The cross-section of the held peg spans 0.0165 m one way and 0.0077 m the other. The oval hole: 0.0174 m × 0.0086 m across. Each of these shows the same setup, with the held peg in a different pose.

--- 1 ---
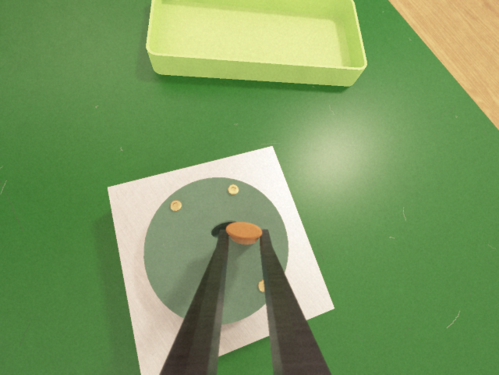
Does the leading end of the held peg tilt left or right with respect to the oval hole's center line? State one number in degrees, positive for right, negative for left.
6

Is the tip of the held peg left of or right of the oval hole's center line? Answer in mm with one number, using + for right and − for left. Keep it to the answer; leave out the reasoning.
12

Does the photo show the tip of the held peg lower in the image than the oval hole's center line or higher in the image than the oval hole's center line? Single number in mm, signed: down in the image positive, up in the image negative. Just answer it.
5

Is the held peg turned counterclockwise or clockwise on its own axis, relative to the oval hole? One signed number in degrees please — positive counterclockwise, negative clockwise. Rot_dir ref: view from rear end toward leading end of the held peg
-25

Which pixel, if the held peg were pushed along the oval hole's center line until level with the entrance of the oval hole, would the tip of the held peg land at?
(243, 237)

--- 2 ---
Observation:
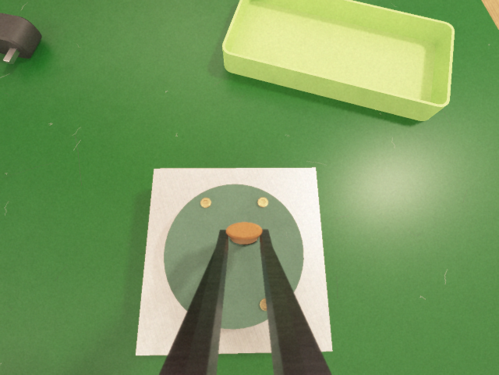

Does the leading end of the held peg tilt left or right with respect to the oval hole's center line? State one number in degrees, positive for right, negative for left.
0

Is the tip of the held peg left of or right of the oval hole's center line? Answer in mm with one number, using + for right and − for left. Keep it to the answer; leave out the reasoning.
0

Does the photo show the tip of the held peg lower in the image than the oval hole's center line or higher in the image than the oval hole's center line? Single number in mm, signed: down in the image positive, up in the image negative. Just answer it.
0

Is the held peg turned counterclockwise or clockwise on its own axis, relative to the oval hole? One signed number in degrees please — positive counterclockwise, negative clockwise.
0

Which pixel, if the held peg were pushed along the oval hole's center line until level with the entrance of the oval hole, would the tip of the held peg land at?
(244, 238)
